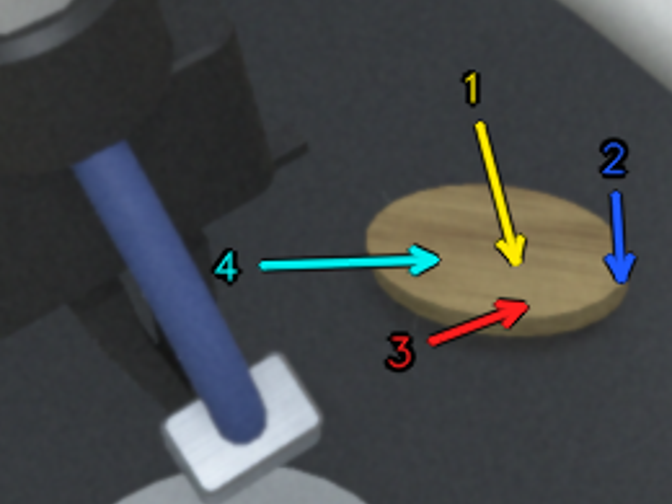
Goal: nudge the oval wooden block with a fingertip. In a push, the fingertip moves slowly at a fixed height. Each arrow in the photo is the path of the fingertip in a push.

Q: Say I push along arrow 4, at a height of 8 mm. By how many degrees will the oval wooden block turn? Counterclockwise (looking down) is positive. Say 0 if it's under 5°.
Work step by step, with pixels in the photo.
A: The push goes from (263, 265) to (434, 259).
In the photo, it goes mostly right.
The center of mass is at (497, 258).
The push's line passes through the center of mass.
Pushing right, through the center of mass, slides it with almost no turn.
Answer: 0
